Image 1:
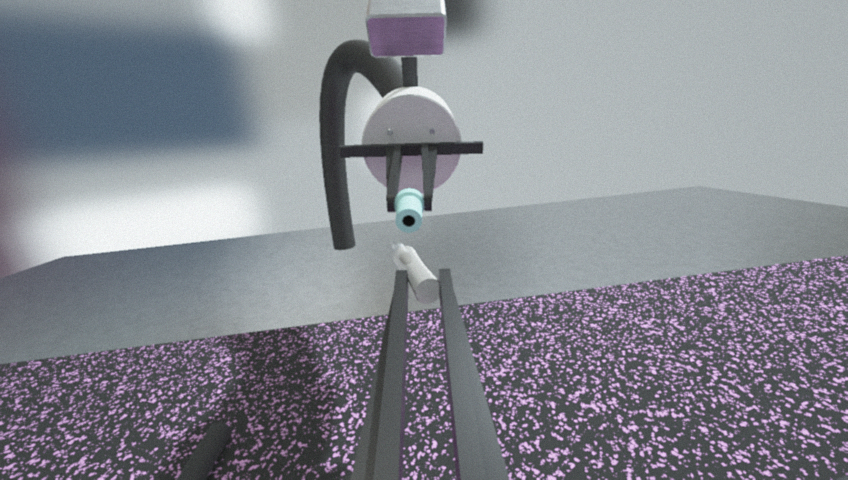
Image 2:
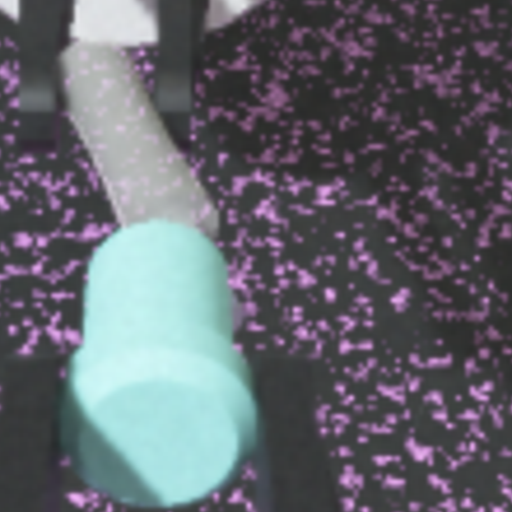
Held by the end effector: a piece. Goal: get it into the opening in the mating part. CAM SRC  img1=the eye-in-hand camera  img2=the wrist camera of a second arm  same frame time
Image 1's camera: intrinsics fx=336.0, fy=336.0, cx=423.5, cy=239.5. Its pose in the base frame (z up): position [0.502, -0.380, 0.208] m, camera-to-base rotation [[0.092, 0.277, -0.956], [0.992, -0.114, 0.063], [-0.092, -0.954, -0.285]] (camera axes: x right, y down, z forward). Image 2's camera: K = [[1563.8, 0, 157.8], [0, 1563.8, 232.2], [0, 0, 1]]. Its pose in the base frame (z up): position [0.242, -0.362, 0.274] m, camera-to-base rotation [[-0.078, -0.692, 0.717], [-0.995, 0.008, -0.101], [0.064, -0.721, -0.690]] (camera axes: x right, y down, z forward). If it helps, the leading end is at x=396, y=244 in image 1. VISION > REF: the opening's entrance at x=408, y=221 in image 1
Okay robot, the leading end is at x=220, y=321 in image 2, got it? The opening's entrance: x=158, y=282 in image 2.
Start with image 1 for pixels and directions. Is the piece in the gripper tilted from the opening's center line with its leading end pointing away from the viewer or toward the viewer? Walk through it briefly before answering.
Leading end at x=396, y=244
30 mm back along its center line: x=414, y=270
If it were straight, that would be at x=392, y=282
The difference has a component of 10.6 px toward the viewer
At about 2.02 px/mm, that's 10.6 / 2.02 = 5.2 mm
Its rear end leans asin(5.2 / 30) = 10° that way, so its leading end points away from the viewer
=> Away

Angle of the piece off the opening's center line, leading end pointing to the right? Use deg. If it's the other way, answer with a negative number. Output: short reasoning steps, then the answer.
Leading end at x=396, y=244
30 mm back along its center line: x=414, y=270
If it were straight, that would be at x=392, y=282
The difference has a component of 21.1 px to the right
At about 2.48 px/mm, that's 21.1 / 2.48 = 8.5 mm
Its rear end leans asin(8.5 / 30) = 16° that way, so its leading end points to the left
=> -16

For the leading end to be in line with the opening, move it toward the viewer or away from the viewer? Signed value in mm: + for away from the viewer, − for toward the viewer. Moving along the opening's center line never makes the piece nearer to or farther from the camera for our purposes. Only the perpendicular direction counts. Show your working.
Image 1: leading end at x=396, y=244, opening at x=408, y=221
Image 2: leading end at x=220, y=321, opening at x=158, y=282
Let g be the gap along the axis, d the offset away from image 1's camera, and s the offset to the right in image 1
s ≈ -5.1 mm
In image 1 it looks 11.7 mm out along the axis: 0.45 g + 0.89 d + 0.03 s = 11.7
In image 2 it looks -3.9 mm out along the axis: 0.53 g - 0.84 d - 0.1 s = -3.9
Solving: g = 7.1 mm, d = 9.7 mm
=> -9.7
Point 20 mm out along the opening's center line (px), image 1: x=407, y=241
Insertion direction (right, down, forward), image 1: [-0.02, -0.50, 0.87]
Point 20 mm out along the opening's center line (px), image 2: x=158, y=180
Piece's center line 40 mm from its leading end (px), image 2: x=108, y=105
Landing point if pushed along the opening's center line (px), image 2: x=222, y=362
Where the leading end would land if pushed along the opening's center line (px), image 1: x=397, y=237
